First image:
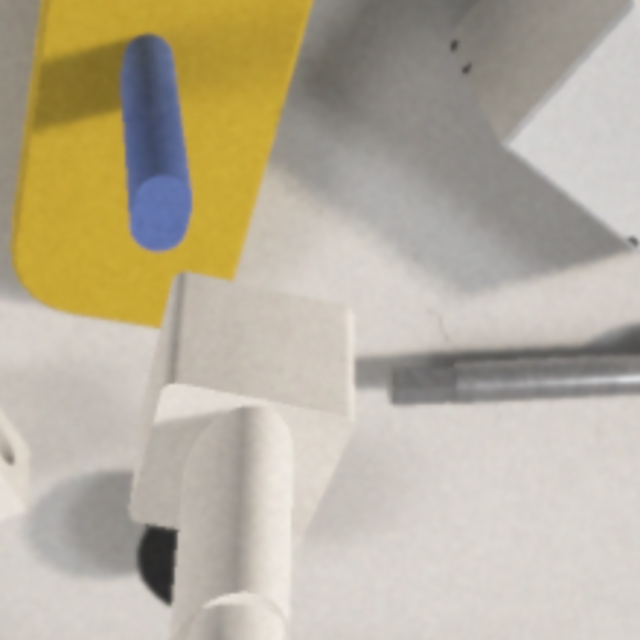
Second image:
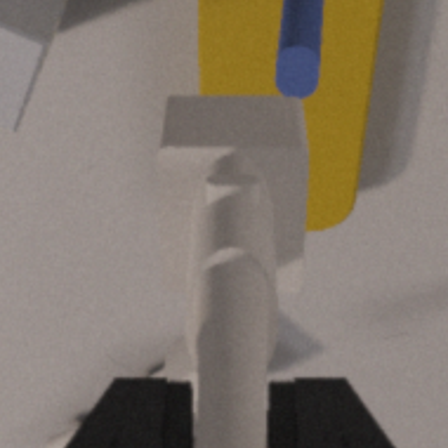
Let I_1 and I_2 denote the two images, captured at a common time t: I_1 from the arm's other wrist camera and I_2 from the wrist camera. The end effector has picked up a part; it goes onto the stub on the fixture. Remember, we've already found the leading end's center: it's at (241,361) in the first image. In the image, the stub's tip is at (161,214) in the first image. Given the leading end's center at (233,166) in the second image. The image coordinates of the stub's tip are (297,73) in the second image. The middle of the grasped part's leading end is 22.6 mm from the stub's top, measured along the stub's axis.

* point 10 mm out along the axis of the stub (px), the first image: (166,265)
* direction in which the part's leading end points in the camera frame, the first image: [0.04, -0.83, 0.56]
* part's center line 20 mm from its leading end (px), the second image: (232,255)
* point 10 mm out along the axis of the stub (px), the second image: (293,116)
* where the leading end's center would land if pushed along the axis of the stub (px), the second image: (248,62)
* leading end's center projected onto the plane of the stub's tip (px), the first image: (221,236)
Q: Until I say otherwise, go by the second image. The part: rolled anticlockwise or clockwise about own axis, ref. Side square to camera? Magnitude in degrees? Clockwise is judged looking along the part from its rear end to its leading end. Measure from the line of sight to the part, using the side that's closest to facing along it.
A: 0°
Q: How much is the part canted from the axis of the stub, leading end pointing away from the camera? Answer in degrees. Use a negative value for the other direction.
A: 11
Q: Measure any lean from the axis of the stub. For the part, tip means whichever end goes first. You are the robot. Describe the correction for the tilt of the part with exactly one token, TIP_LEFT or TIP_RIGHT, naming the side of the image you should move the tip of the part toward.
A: TIP_RIGHT
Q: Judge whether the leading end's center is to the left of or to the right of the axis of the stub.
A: left
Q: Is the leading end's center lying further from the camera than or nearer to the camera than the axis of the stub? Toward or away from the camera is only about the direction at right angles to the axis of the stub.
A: nearer
